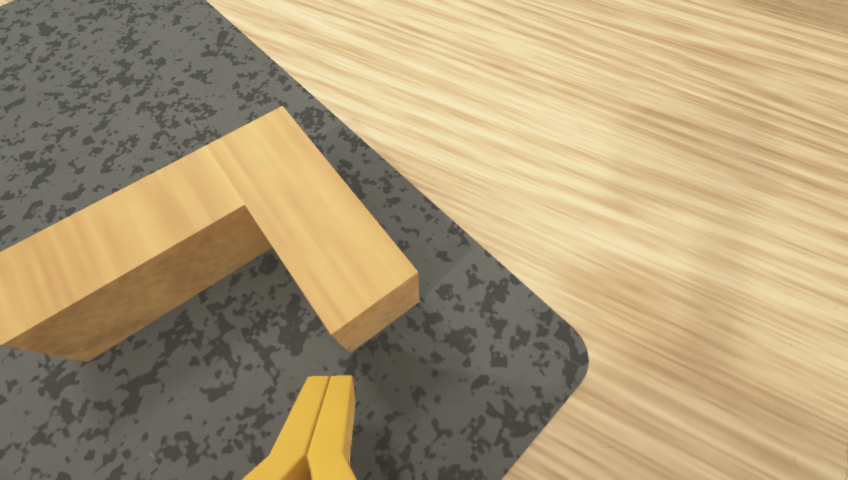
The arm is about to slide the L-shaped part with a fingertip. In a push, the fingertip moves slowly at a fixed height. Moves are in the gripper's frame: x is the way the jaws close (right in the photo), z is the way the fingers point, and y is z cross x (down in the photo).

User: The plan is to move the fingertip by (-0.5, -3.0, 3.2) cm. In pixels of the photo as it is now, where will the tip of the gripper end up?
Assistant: (327, 252)

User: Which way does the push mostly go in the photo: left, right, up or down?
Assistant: up

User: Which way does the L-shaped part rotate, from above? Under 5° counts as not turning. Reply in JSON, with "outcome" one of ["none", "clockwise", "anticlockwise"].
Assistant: {"outcome": "anticlockwise"}
